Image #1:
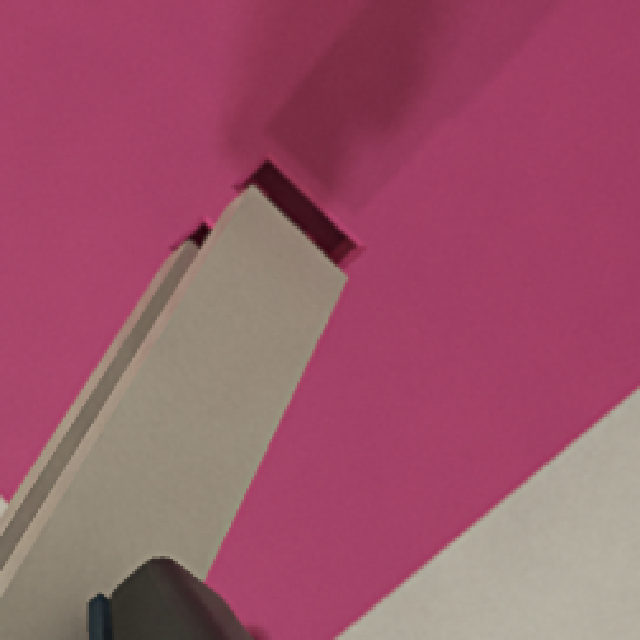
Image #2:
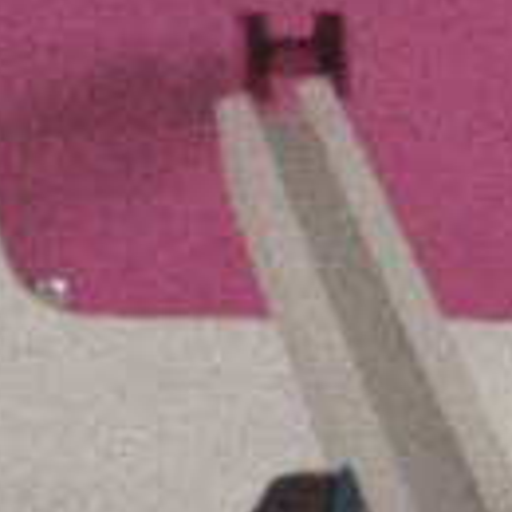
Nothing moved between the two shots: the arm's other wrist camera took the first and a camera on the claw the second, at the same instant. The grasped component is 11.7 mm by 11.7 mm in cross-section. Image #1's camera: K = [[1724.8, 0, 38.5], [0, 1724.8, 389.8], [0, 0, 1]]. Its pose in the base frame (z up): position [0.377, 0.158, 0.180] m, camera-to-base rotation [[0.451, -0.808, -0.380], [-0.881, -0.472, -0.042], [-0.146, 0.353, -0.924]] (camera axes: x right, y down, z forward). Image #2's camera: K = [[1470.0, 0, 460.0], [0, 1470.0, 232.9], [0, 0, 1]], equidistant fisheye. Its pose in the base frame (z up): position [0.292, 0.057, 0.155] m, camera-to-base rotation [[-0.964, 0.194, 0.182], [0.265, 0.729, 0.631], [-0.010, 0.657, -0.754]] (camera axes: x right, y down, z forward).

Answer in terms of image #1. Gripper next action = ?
Tilt the grasped component's tail end 13° right and 15° closer to the camera, pivoting on its leading end. Move the grasped component 0.9 mm right and 1.3 mm farther from the camera. Then guide it straight in.
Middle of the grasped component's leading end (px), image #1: (255, 268)
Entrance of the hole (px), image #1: (267, 247)
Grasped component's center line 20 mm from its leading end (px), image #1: (185, 392)
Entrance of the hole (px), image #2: (289, 60)
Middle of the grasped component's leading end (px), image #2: (275, 134)
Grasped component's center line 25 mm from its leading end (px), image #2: (340, 291)
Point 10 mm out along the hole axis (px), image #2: (279, 114)
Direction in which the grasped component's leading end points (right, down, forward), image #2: [-0.33, -0.63, 0.71]
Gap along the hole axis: 11.4 mm
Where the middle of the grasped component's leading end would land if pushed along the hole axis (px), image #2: (286, 72)
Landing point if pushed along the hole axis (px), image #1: (258, 233)
